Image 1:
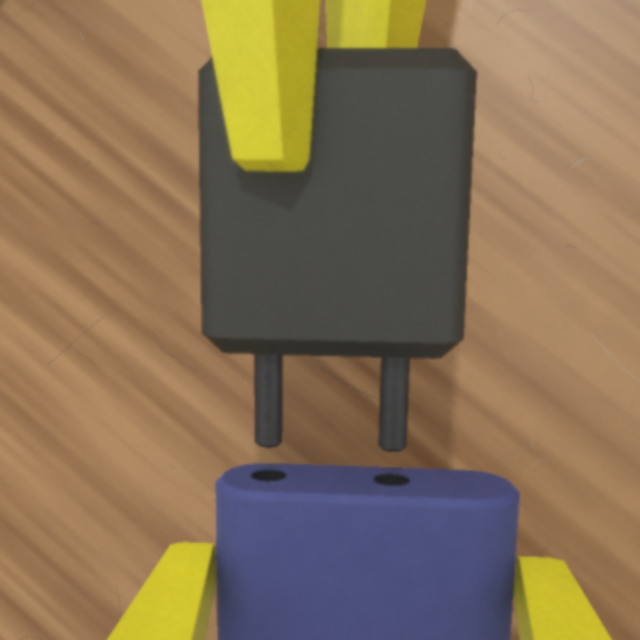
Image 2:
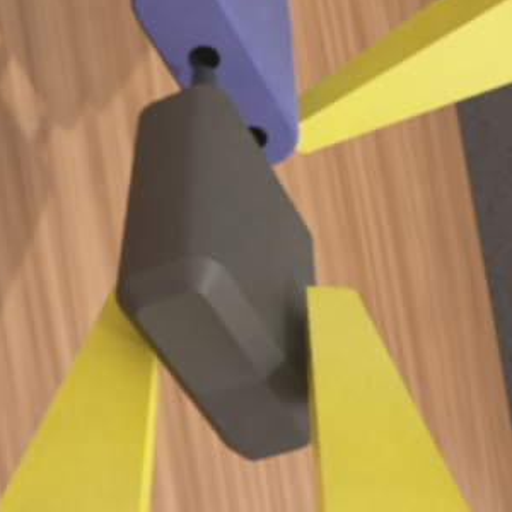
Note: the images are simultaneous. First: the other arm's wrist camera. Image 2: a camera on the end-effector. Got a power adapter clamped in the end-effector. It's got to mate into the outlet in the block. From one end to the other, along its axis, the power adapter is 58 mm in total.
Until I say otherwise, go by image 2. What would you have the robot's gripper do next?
It's lined up and straight, so push it straight in.

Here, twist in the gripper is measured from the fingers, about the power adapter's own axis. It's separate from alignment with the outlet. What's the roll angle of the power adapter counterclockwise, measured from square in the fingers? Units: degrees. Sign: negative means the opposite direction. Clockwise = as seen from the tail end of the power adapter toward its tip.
+26
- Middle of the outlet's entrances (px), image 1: x=329, y=477
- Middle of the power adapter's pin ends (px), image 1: x=330, y=446
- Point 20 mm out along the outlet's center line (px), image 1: x=331, y=350
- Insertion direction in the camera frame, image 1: [-0.01, 0.97, 0.23]
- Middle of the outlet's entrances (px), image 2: x=228, y=99
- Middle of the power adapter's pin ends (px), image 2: x=228, y=116
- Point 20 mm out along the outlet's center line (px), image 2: x=227, y=171
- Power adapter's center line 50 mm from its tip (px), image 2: x=226, y=336
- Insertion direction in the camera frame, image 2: [0.07, -0.58, 0.81]
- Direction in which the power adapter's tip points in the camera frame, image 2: [0.07, -0.58, 0.81]
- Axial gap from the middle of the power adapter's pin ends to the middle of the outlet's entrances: 5.0 mm
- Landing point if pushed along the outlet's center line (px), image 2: x=229, y=99
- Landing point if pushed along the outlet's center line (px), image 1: x=329, y=477
